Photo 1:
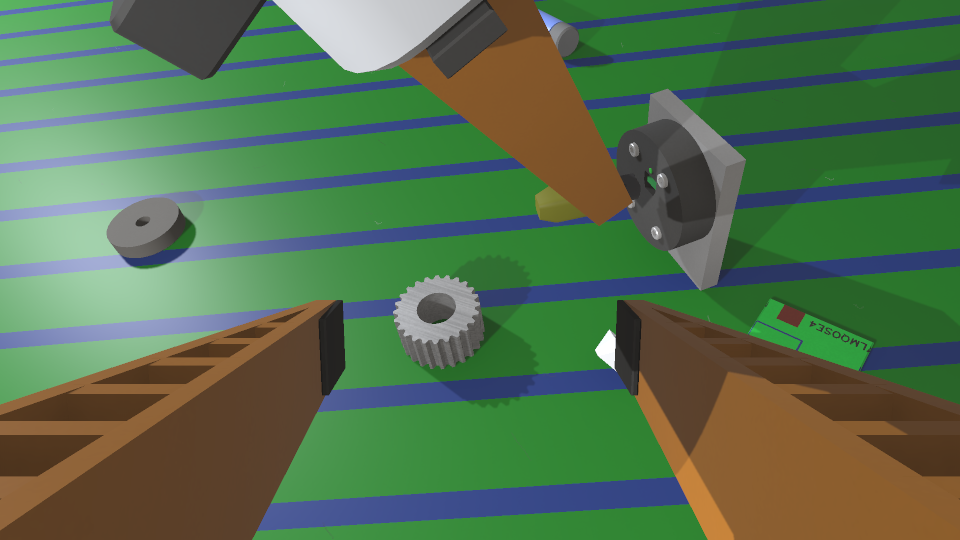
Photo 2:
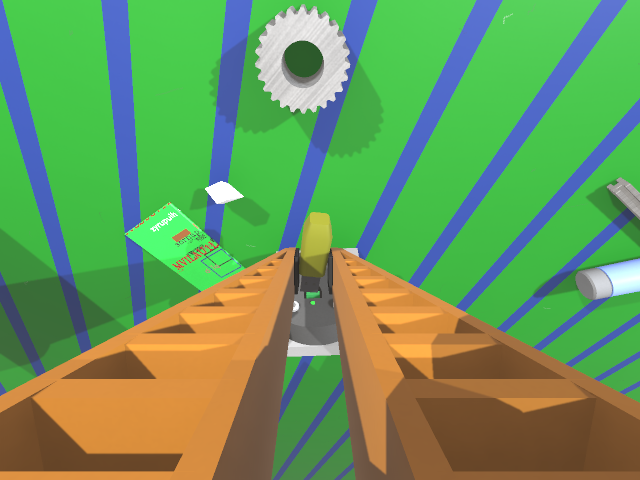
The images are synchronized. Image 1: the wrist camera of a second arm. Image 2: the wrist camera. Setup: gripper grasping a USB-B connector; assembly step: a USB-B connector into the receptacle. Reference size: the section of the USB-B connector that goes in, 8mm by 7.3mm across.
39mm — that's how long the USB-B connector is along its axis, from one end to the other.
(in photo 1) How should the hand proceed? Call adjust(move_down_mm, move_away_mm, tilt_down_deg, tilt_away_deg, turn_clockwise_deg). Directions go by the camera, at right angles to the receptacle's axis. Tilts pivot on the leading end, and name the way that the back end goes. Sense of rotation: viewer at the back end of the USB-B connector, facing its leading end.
adjust(0.6, 2.7, 7, -7, 0)

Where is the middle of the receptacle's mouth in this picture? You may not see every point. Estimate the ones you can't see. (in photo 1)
[649, 184]

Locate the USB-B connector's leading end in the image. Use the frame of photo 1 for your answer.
[636, 186]

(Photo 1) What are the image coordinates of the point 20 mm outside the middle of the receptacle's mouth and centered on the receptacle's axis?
[603, 200]

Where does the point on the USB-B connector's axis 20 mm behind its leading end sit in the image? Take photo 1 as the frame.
[585, 197]

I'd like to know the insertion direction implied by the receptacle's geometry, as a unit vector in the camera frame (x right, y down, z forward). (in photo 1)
[0.93, -0.33, 0.15]

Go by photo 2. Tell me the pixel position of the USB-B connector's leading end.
[308, 286]

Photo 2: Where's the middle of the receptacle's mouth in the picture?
[312, 291]

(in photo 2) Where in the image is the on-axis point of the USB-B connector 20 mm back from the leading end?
[314, 254]

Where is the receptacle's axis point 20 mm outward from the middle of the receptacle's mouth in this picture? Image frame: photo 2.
[310, 261]

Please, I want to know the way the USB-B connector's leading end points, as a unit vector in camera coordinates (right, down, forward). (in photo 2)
[-0.12, 0.78, 0.62]

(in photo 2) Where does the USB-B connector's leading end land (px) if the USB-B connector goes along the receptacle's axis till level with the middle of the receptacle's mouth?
[309, 295]

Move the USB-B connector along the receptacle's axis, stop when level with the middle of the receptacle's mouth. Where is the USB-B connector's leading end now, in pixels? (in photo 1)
[652, 181]

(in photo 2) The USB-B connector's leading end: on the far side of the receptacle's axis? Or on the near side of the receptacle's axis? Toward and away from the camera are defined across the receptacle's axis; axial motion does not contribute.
near side
